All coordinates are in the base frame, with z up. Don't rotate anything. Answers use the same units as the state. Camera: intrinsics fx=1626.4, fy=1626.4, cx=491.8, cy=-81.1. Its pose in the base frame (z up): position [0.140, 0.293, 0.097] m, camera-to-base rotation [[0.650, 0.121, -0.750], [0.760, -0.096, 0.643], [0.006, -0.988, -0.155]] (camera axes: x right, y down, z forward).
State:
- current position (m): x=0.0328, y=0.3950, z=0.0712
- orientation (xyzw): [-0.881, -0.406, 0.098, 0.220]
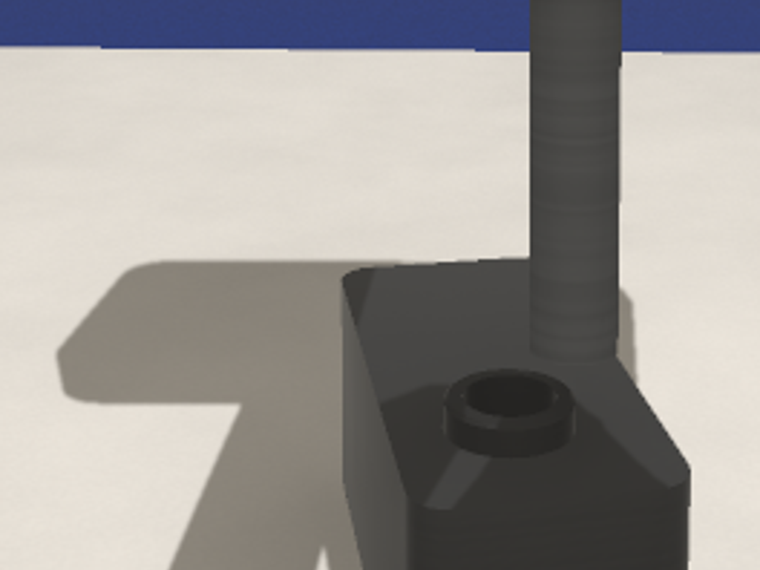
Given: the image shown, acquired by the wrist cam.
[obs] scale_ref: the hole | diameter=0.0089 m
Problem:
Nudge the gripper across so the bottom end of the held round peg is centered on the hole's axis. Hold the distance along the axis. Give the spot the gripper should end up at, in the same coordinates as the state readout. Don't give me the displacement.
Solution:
x=0.0286, y=0.3907, z=0.0712
